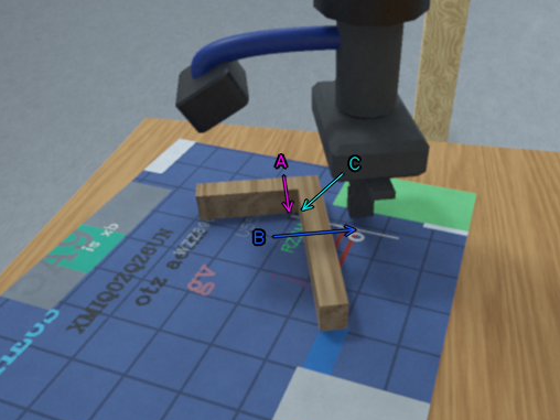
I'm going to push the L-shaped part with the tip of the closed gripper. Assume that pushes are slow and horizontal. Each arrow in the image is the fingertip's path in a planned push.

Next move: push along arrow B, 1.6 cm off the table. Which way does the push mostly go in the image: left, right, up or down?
right

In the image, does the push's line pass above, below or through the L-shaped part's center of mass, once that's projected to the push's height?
Below it

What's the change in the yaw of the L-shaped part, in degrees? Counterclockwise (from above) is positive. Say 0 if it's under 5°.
17
